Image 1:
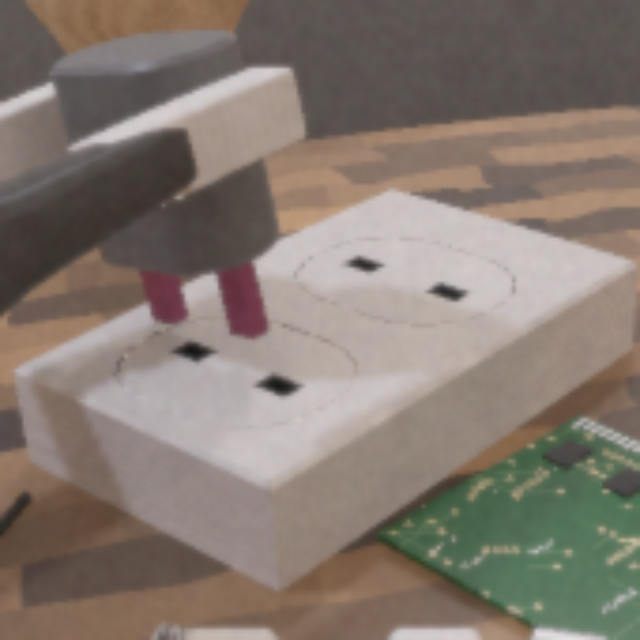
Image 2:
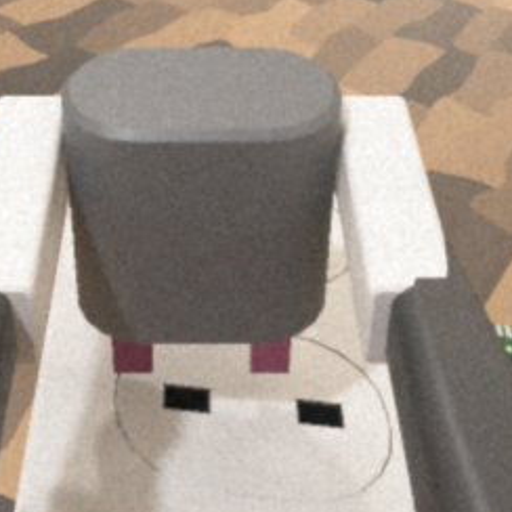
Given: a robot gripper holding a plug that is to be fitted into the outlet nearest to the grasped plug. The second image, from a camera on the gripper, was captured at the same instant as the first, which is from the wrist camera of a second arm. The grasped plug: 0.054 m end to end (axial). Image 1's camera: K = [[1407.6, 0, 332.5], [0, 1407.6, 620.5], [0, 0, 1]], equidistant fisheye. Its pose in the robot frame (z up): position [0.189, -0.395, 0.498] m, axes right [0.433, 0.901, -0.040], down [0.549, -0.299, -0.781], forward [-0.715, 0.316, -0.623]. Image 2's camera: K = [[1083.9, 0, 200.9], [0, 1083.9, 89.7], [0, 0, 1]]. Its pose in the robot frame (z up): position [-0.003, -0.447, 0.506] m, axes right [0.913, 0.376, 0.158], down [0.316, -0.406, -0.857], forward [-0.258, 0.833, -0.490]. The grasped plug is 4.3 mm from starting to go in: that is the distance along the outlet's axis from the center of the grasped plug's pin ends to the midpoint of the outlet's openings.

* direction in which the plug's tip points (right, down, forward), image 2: [0.00, 0.84, 0.54]
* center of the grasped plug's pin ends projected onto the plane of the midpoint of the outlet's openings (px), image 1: (211, 347)

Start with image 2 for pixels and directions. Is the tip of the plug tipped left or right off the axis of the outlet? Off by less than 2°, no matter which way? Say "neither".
right

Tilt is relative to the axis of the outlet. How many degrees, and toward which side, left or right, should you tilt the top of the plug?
8 degrees, right
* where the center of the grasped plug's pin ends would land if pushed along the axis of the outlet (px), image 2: (197, 385)
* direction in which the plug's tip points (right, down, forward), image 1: [0.19, 0.81, 0.56]
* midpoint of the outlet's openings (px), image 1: (235, 367)
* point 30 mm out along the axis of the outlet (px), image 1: (222, 215)
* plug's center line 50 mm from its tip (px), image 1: (144, 70)
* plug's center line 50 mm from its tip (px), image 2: (201, 110)
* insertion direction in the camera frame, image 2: [-0.16, 0.86, 0.49]
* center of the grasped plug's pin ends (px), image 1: (210, 327)
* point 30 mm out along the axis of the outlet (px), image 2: (290, 262)
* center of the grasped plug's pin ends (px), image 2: (201, 366)

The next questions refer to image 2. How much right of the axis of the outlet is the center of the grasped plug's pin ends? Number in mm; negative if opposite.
-9.7

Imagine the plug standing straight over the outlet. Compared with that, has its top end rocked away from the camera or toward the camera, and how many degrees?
Toward the camera, 5 degrees.
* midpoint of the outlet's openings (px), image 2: (253, 406)
